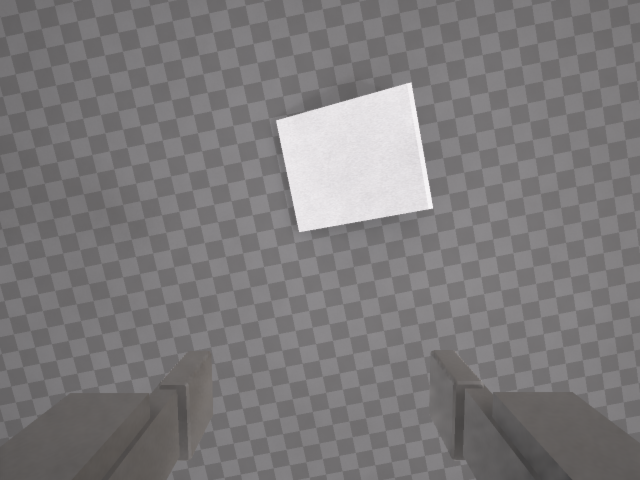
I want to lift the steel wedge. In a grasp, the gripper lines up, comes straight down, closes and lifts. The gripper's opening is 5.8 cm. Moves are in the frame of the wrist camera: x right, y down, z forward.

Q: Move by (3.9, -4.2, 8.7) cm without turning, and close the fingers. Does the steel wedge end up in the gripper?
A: No

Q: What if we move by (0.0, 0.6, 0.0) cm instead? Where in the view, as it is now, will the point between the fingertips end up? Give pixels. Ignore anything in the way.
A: (320, 404)

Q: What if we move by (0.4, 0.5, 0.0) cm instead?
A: (335, 400)

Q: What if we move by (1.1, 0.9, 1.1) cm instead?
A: (359, 400)

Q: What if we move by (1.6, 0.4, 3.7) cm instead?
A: (366, 357)
